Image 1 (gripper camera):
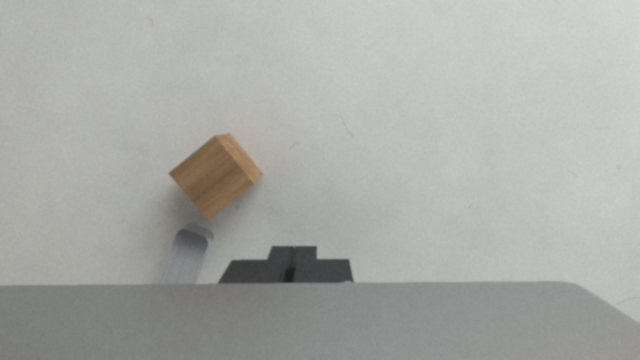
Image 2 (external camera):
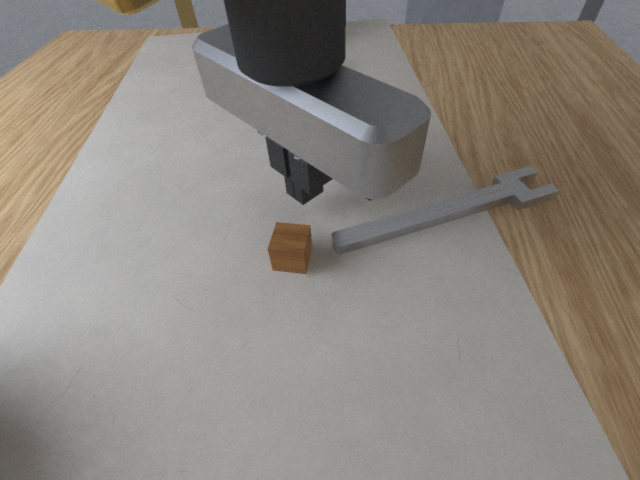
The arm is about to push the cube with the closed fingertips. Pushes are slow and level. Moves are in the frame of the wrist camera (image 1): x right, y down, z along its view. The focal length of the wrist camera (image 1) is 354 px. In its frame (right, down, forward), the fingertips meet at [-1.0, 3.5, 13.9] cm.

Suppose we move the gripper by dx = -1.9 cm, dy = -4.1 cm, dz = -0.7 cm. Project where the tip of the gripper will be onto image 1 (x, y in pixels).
[242, 165]

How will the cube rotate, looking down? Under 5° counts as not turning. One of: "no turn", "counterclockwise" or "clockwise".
counterclockwise

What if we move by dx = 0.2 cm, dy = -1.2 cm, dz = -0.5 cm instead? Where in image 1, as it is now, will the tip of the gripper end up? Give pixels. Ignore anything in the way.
[298, 240]
